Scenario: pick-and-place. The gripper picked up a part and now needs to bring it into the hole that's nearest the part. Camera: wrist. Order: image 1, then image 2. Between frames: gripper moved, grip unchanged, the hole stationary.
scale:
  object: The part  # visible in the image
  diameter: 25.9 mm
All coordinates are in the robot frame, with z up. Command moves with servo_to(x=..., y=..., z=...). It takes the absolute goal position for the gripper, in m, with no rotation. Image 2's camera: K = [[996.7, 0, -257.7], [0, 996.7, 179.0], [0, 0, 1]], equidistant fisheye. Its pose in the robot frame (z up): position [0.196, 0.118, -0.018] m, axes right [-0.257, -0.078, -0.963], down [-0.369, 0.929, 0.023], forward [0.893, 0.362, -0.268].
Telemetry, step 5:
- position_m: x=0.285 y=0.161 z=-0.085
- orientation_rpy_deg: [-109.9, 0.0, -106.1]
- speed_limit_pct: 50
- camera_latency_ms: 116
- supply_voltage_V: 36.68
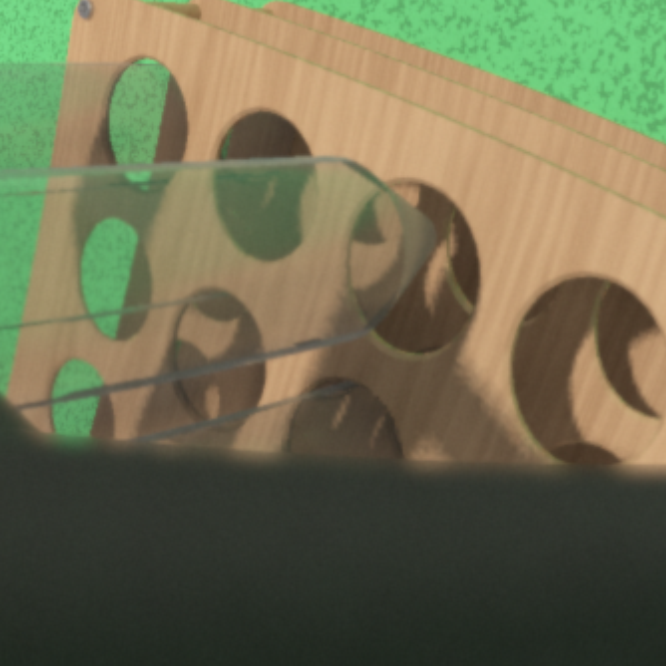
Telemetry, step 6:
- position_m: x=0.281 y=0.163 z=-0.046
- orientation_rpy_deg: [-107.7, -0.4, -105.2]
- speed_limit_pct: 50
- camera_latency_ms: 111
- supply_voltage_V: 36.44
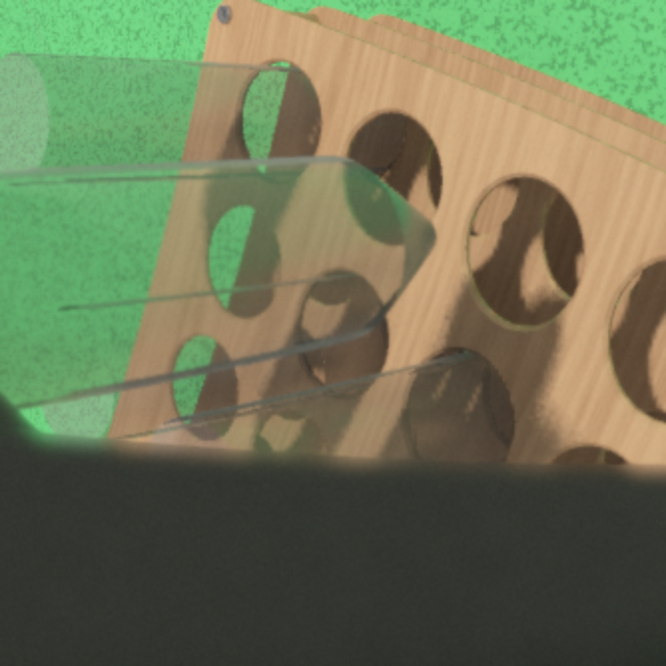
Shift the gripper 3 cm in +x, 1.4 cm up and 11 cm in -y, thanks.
servo_to(x=0.311, y=0.053, z=-0.032)
